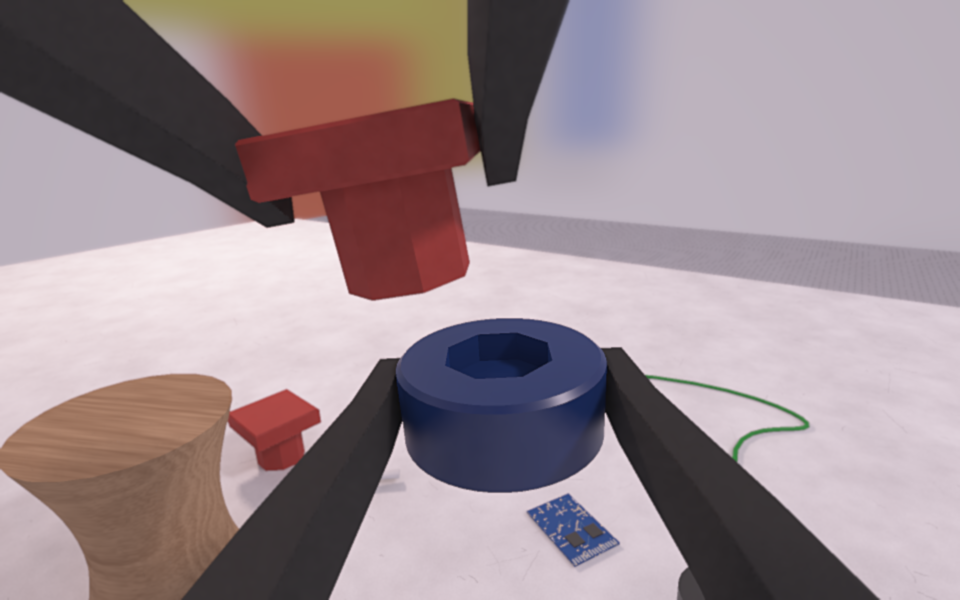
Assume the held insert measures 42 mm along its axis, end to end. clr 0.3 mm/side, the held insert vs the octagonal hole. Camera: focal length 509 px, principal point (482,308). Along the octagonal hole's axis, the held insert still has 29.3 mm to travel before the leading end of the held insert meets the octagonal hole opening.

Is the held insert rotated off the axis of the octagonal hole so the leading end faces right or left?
Right
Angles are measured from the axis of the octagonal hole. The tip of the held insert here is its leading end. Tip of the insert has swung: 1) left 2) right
2
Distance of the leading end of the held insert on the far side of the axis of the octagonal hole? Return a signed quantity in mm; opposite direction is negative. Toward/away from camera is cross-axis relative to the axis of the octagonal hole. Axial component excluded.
-8.9
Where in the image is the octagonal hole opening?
(498,353)
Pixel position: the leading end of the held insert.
(411,277)
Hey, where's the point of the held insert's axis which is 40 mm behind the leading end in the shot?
(375,125)
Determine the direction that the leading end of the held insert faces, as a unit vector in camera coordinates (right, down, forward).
[0.18, 0.92, 0.34]
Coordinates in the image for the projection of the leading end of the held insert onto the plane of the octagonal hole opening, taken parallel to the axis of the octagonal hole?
(421,373)
